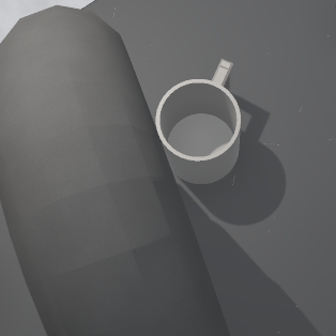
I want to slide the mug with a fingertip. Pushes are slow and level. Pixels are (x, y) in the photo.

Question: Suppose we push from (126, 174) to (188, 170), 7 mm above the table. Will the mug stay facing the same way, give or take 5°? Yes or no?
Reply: No

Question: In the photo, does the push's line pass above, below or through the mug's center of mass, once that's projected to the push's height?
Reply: Below it

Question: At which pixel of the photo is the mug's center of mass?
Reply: (202, 130)

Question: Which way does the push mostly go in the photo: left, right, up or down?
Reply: right
